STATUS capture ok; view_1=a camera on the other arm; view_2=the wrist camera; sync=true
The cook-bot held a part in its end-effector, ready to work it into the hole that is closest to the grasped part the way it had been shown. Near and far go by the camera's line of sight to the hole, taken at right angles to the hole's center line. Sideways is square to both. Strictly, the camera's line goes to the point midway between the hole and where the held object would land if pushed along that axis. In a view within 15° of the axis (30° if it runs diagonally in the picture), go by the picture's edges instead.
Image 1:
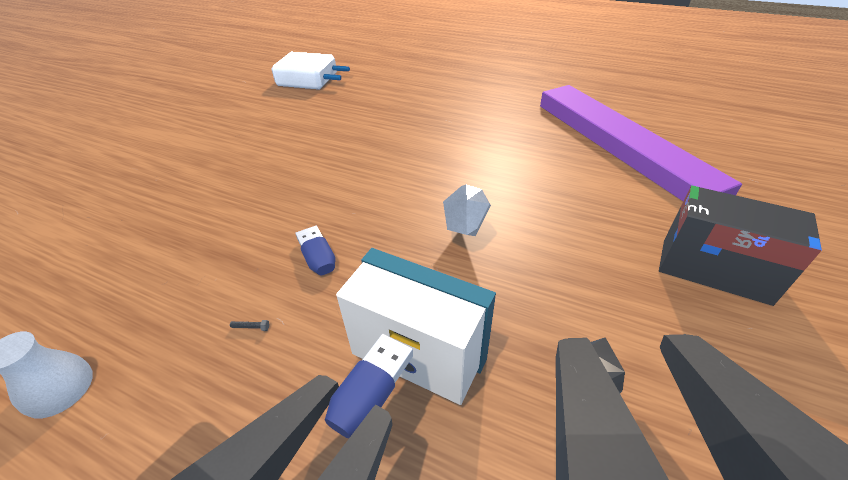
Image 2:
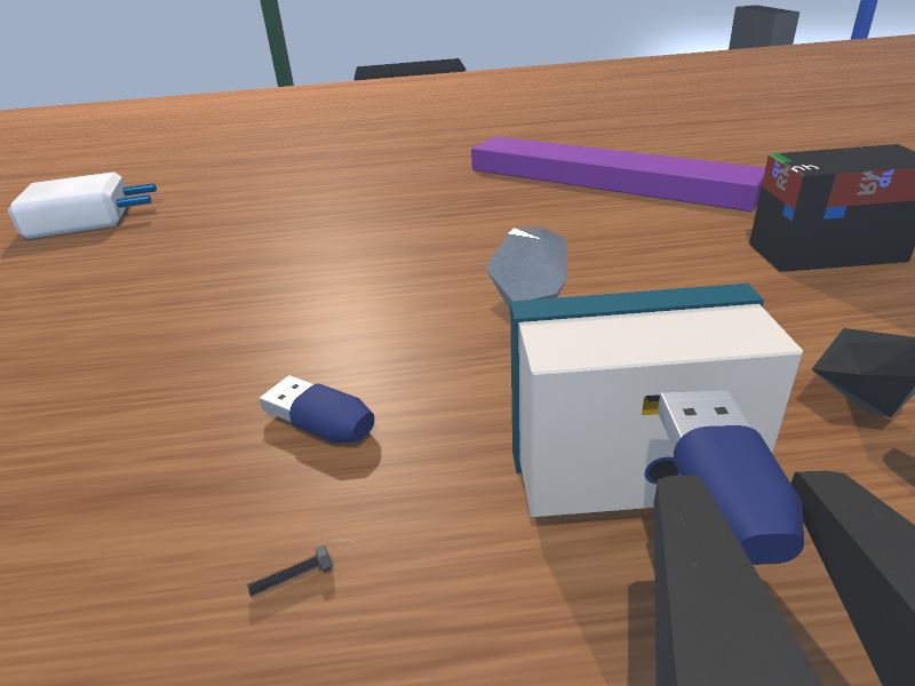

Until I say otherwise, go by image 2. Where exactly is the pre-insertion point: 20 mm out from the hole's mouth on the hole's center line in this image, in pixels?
(717, 480)
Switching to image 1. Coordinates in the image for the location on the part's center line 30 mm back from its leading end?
(341, 422)
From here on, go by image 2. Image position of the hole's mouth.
(674, 403)
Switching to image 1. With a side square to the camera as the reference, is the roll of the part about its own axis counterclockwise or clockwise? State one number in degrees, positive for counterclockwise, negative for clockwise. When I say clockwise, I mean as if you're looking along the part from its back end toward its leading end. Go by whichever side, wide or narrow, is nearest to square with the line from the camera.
21.6
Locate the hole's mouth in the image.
(404, 339)
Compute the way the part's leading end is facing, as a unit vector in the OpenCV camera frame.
[0.50, -0.61, 0.61]
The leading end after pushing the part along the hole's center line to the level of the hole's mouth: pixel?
(405, 332)
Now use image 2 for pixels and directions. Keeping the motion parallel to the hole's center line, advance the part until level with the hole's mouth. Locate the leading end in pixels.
(682, 383)
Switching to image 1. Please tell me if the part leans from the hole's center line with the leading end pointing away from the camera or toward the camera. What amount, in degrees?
toward, 0.9°
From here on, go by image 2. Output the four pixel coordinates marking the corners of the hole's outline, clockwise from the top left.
(644, 396), (709, 390), (705, 410), (641, 415)
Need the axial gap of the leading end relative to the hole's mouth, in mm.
5.1 mm
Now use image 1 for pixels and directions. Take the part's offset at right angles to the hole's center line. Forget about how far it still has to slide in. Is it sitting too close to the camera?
Yes
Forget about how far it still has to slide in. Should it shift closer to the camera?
No
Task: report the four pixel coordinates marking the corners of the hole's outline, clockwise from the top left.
(388, 329), (419, 342), (420, 350), (389, 336)
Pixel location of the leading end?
(397, 344)
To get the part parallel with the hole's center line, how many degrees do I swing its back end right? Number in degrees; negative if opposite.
2.5
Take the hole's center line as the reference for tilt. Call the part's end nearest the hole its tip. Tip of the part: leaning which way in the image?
Right
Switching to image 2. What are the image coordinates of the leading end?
(692, 400)
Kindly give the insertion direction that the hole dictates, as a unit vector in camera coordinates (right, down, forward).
[-0.05, -0.55, 0.84]
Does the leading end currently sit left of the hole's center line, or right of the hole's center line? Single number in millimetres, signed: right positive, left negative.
2.9
